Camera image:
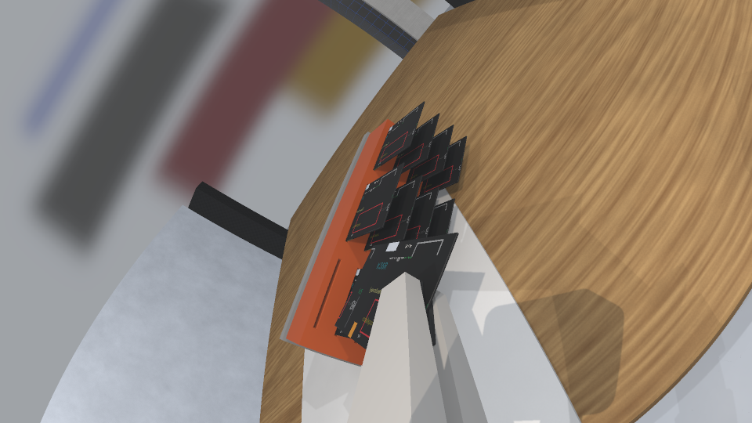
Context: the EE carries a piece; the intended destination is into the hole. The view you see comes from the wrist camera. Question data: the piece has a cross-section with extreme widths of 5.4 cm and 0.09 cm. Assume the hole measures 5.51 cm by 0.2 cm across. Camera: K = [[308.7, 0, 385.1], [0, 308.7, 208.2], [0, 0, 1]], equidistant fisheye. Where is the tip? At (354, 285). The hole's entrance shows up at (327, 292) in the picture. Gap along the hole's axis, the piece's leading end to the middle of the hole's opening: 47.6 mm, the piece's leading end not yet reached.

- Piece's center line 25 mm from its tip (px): (369, 288)
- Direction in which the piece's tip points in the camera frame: [-0.39, 0.16, 0.90]
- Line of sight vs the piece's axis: 18°
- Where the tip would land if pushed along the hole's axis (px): (324, 287)

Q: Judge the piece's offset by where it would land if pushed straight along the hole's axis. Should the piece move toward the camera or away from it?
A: away

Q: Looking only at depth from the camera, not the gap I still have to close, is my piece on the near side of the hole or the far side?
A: It's on the near side.

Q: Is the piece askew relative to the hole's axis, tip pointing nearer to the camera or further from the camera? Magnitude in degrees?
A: 10° further

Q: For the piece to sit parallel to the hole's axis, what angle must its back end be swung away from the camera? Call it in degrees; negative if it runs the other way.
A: +10

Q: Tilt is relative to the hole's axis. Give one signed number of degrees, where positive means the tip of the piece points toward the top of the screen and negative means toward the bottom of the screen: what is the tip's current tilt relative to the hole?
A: 6

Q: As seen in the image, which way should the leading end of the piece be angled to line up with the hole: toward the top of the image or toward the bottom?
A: bottom

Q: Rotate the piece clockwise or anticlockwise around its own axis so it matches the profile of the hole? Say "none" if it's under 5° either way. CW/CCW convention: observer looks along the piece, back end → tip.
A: none

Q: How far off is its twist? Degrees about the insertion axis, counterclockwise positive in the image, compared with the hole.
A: -3
